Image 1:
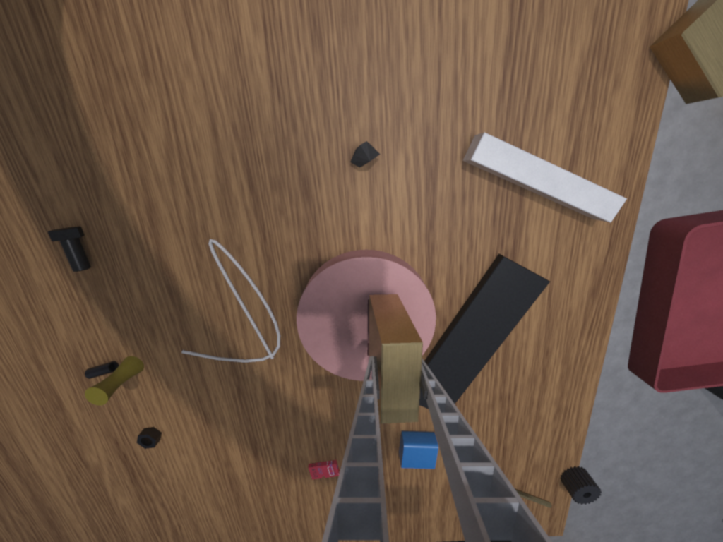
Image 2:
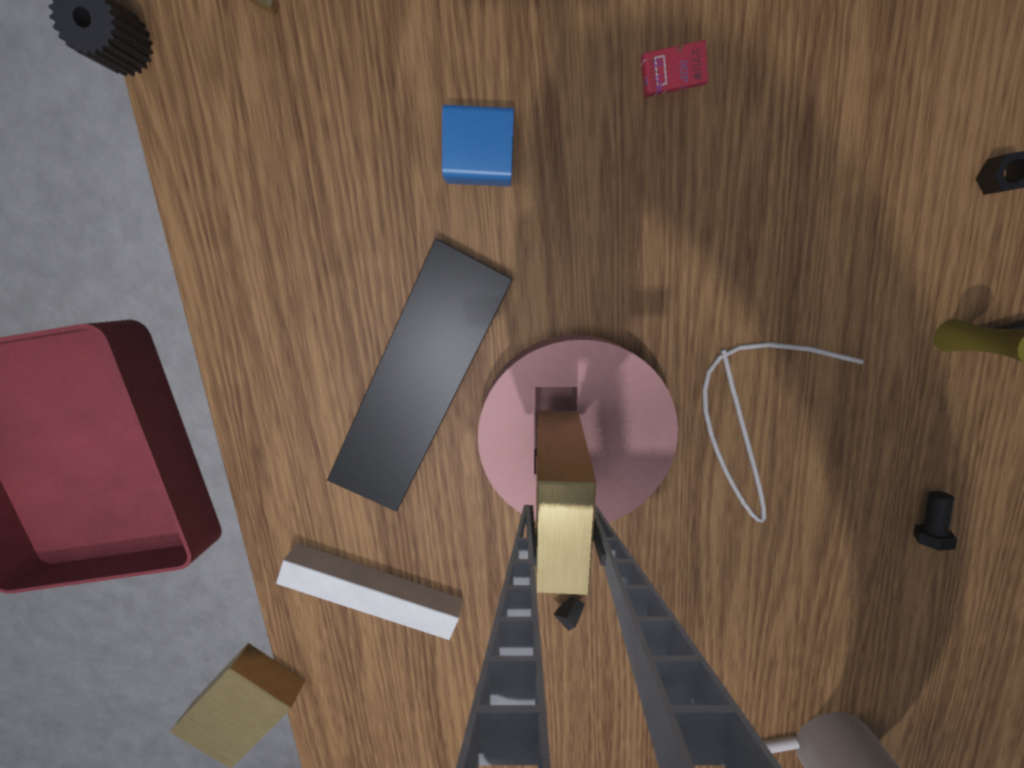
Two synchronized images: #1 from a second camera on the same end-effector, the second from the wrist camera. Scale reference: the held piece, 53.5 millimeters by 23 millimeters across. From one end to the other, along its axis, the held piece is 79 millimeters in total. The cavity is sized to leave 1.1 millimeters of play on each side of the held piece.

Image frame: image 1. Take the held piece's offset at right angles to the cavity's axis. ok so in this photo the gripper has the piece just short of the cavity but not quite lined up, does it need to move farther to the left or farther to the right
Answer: farther to the left

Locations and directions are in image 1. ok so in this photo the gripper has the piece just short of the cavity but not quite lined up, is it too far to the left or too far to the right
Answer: too far to the right

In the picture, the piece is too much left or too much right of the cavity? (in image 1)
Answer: Too much right

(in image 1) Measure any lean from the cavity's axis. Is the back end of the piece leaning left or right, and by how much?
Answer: Right, 4.0°

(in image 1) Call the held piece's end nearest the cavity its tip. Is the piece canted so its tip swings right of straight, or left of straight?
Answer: Left

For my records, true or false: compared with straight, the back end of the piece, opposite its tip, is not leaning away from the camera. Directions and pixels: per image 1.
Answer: True

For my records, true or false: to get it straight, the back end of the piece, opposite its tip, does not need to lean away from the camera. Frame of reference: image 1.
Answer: False

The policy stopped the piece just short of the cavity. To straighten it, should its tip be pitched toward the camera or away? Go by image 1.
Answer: Its tip should be pitched toward the camera.

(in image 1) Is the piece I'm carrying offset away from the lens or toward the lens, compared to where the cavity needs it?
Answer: It's offset toward the lens.

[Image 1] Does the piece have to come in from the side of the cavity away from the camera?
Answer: No
